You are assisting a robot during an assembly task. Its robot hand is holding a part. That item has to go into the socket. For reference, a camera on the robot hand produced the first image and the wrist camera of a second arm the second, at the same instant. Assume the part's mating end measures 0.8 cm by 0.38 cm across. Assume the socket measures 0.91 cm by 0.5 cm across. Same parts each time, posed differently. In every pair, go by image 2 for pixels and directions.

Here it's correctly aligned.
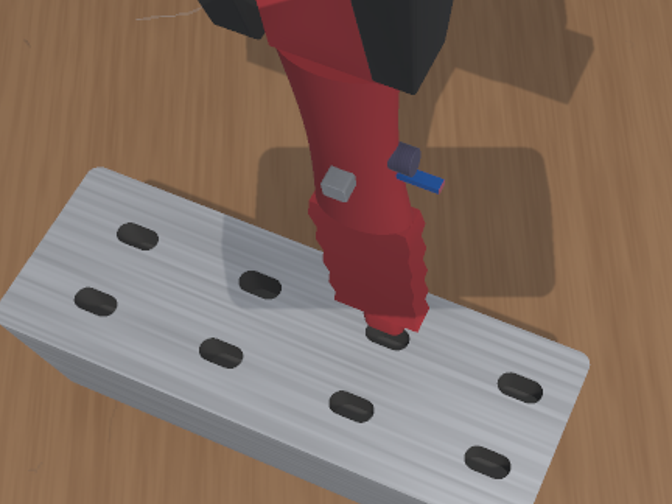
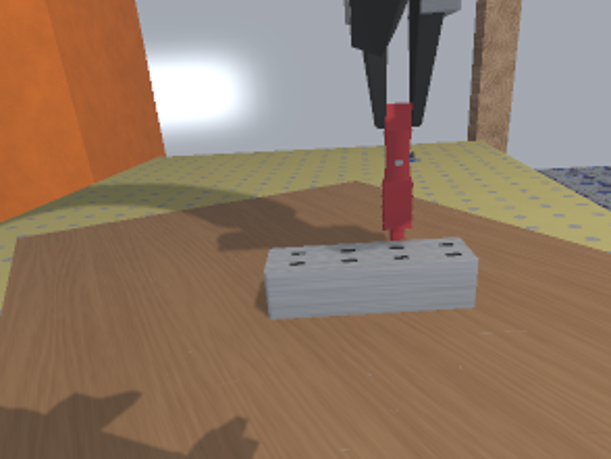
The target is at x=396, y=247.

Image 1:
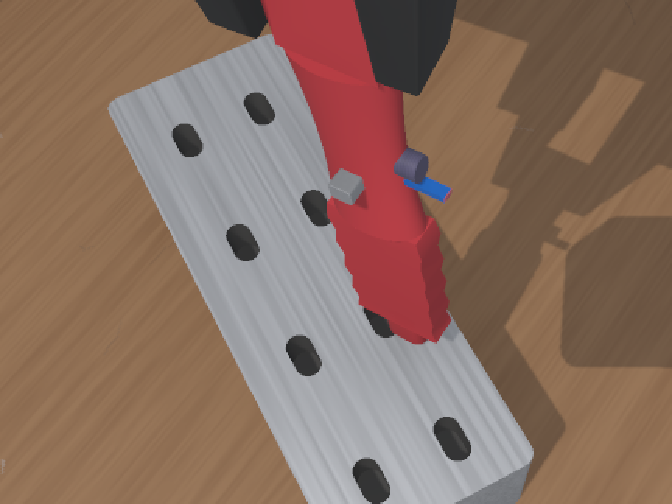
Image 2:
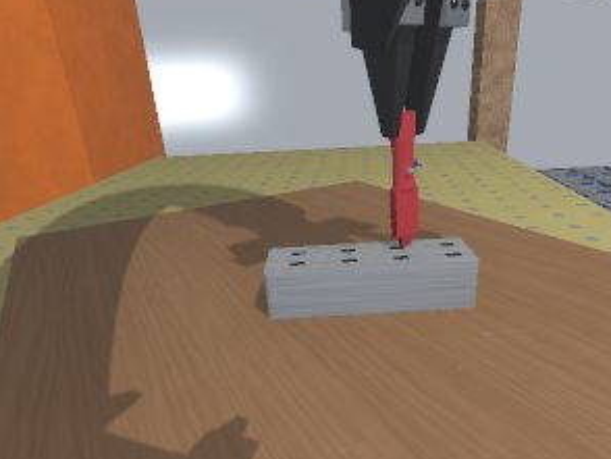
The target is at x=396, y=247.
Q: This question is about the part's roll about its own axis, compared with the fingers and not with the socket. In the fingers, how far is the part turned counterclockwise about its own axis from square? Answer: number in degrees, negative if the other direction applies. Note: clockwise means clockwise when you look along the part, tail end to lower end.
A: -7.6
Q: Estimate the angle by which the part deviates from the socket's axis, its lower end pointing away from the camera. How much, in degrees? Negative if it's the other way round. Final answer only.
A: 2.6
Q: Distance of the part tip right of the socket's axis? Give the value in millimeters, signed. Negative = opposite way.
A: 4.9

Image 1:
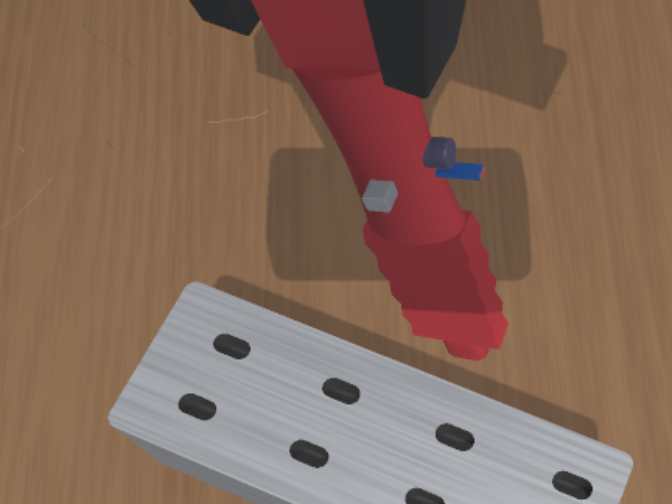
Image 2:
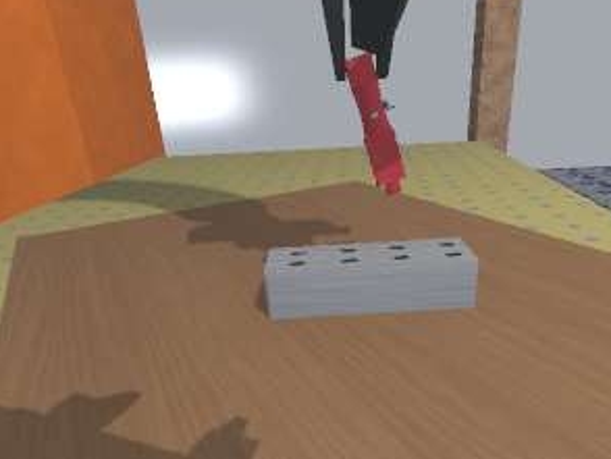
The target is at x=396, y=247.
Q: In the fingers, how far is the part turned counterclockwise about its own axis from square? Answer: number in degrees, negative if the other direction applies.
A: 4.5
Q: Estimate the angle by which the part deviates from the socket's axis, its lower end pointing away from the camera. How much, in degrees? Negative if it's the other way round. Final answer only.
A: 2.3
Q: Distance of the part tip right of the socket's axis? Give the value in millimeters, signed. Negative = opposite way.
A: -1.3
